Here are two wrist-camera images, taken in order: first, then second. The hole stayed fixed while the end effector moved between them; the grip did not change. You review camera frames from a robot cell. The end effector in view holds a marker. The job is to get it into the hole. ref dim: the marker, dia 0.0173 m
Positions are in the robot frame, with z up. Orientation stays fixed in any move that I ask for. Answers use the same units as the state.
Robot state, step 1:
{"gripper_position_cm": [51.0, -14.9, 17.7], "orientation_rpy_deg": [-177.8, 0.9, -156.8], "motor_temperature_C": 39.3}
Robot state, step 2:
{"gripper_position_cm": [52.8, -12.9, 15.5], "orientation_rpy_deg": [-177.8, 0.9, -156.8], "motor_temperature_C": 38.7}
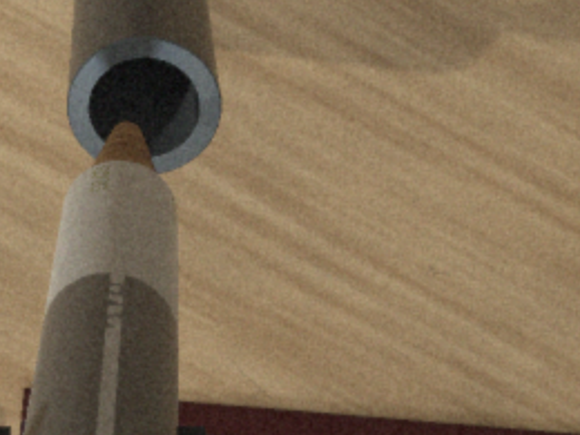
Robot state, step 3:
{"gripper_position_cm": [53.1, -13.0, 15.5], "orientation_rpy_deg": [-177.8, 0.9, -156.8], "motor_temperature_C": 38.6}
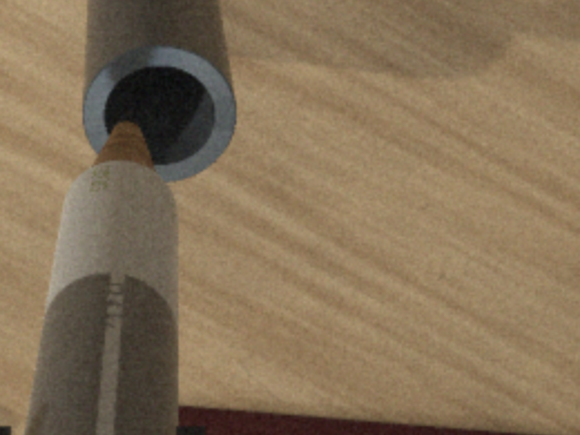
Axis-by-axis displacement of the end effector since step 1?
[2.1, 1.9, -2.2]
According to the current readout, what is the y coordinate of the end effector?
-13.0 cm
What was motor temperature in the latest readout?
38.6 C
